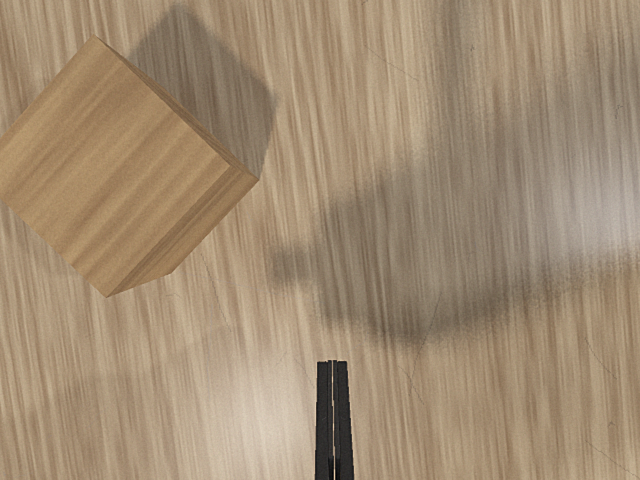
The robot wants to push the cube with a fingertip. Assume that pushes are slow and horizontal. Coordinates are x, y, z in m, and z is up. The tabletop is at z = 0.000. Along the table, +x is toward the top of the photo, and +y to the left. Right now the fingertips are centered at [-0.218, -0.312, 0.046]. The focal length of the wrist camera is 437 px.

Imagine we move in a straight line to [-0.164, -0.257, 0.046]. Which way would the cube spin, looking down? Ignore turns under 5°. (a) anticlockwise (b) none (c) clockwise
b

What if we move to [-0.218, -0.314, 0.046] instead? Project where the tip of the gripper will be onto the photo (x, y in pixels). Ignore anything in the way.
[340, 379]

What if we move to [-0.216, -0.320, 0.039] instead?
[357, 366]

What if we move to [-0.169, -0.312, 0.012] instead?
[332, 227]

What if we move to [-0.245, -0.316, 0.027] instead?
[342, 433]

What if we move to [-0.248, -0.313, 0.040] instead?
[334, 460]

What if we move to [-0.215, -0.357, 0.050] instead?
[476, 378]
